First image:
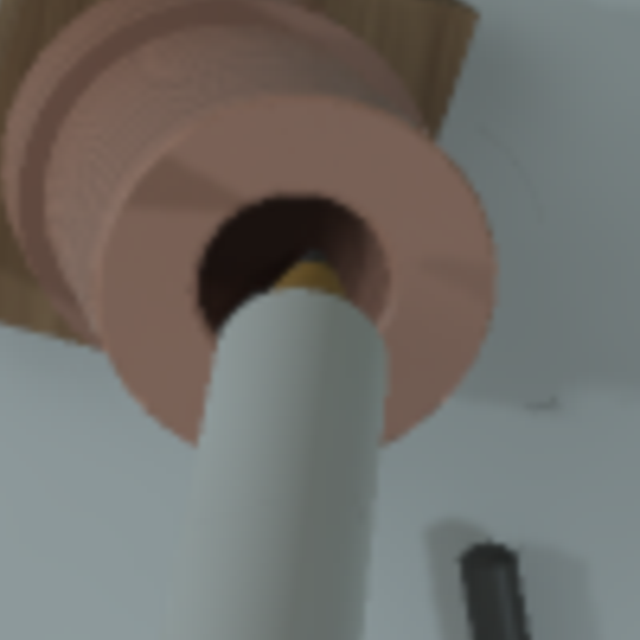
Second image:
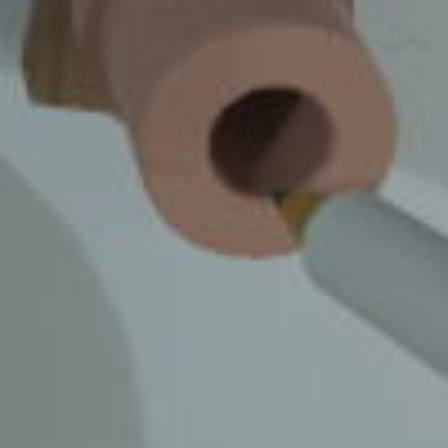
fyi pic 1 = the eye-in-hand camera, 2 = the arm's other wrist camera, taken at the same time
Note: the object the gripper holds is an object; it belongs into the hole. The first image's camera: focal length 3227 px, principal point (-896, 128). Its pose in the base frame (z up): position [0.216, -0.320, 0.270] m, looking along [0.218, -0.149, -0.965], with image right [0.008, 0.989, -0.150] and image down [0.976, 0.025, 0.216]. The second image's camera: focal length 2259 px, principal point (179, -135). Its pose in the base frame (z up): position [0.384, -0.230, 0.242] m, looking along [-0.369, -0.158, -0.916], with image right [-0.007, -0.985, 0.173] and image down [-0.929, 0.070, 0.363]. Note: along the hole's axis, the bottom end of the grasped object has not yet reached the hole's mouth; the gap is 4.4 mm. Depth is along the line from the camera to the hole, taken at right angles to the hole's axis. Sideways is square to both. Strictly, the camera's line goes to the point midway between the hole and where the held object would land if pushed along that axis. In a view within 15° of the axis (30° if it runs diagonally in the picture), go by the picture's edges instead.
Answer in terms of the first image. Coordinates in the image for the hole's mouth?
(294, 285)
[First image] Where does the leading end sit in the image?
(316, 257)
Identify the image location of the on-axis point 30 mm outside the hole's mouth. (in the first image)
(398, 418)
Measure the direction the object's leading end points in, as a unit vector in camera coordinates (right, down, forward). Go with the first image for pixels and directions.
[0.38, -0.39, 0.84]
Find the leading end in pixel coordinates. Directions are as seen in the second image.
(276, 194)
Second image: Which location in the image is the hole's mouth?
(270, 145)
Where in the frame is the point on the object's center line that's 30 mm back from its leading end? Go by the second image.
(428, 293)
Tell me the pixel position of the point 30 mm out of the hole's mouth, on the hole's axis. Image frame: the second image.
(342, 309)
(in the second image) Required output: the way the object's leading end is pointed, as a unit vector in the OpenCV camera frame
[-0.40, -0.15, 0.90]
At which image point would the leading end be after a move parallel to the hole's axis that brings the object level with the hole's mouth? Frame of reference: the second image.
(267, 173)
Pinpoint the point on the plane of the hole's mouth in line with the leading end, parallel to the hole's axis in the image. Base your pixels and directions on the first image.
(302, 241)
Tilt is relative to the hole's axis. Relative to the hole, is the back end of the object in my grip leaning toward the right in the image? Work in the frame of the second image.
Yes
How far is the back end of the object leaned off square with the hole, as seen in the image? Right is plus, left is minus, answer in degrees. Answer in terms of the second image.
17°
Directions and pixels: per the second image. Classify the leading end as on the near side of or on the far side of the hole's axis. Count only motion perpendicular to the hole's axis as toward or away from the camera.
Far side
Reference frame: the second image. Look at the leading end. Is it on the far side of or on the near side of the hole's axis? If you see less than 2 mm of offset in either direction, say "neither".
Far side
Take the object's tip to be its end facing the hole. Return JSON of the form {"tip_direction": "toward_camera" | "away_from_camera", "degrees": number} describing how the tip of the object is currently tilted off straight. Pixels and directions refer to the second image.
{"tip_direction": "away_from_camera", "degrees": 6}
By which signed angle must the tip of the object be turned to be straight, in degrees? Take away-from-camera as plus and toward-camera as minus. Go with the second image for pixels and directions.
-6°
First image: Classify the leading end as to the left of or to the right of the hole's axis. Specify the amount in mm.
Right, 0.3 mm
